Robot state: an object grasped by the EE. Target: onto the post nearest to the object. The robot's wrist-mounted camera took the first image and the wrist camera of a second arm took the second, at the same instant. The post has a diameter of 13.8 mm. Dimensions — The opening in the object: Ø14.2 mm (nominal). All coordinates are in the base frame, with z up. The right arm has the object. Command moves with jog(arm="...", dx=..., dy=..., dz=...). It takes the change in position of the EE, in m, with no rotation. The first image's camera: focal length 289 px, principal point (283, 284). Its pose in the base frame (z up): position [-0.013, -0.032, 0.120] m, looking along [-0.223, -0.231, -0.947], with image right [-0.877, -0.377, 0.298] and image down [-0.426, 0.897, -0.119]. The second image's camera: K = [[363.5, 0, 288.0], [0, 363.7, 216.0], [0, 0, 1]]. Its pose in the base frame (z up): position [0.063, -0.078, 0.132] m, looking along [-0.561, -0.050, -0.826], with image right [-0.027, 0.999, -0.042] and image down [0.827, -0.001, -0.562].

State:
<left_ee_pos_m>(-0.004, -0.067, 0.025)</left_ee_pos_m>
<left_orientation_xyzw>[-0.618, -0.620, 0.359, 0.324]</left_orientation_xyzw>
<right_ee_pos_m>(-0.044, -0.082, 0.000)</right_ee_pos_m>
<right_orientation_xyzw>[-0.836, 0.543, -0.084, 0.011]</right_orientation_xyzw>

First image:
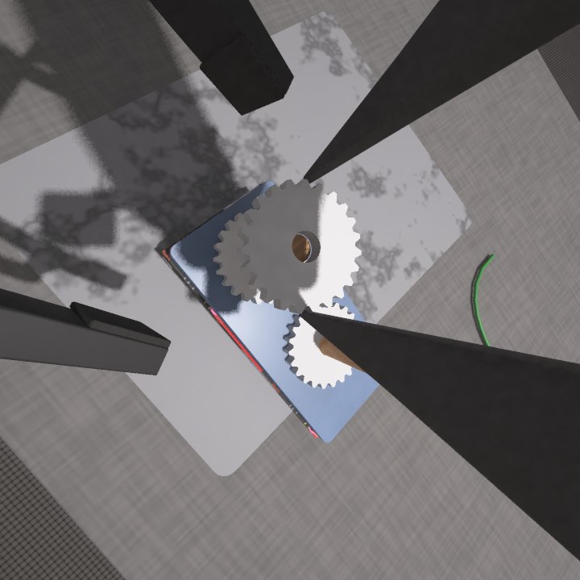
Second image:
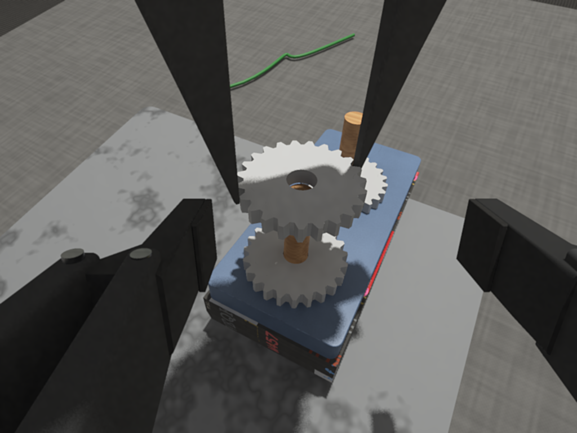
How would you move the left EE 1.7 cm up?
jog(arm="left", dx=0.000, dy=0.000, dz=0.017)
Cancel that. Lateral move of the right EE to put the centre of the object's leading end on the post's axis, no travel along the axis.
jog(arm="right", dx=0.000, dy=0.000, dz=0.000)
